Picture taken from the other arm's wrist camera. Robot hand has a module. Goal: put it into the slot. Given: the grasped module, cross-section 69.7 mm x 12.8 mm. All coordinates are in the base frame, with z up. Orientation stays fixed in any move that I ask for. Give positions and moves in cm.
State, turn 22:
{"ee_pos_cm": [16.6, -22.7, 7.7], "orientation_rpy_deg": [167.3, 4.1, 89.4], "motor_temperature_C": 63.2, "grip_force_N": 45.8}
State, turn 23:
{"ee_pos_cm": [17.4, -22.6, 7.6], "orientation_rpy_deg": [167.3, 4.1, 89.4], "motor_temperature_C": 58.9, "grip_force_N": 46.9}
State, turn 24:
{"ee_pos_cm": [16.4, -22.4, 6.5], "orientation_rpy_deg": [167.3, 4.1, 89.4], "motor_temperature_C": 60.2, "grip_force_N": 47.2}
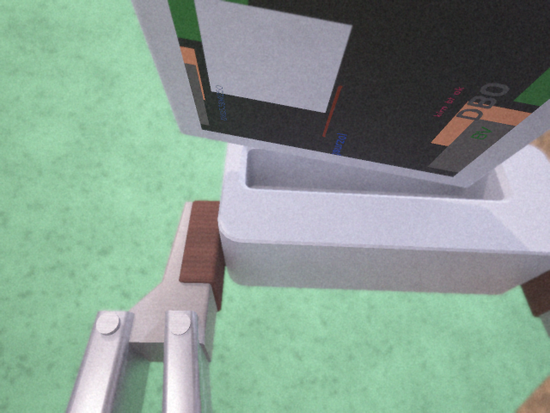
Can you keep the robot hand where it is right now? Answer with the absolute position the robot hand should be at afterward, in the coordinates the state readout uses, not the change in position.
[16.4, -22.4, 6.5]
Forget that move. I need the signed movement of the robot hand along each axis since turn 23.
[-1.0, 0.2, -1.1]
